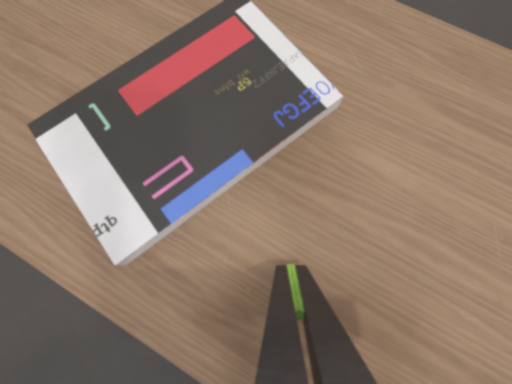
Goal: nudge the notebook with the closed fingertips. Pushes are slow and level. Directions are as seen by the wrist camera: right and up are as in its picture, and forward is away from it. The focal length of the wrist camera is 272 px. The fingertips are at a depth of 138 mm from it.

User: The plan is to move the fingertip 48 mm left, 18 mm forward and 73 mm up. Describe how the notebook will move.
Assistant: It slides along with almost no turn.
